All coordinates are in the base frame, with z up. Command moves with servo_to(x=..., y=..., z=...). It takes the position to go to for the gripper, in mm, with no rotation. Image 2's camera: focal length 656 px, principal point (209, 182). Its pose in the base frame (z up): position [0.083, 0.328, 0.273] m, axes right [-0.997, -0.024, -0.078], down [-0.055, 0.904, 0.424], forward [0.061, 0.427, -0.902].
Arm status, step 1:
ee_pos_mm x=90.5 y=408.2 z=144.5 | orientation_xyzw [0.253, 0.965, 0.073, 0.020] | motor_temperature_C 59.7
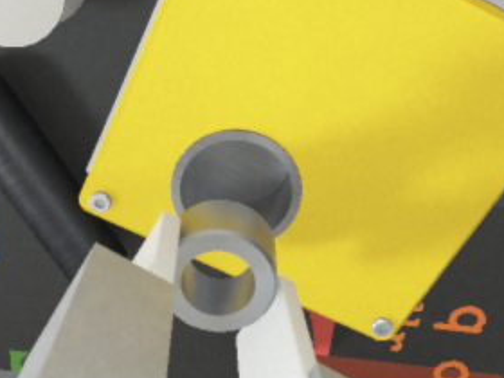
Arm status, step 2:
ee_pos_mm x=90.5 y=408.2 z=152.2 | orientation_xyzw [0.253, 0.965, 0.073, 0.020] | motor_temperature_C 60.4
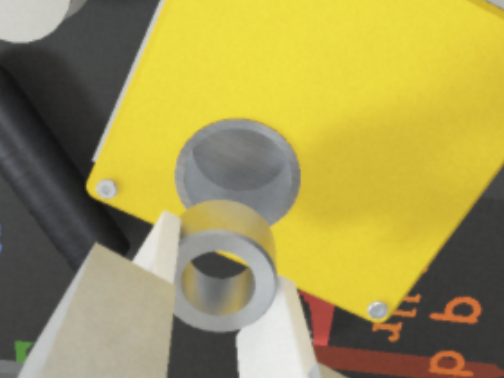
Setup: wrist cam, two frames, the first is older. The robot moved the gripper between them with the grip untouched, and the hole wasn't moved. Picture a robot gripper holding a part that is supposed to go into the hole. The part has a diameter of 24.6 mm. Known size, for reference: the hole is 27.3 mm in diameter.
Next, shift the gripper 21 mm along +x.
servo_to(x=111.5, y=408.2, z=152.2)
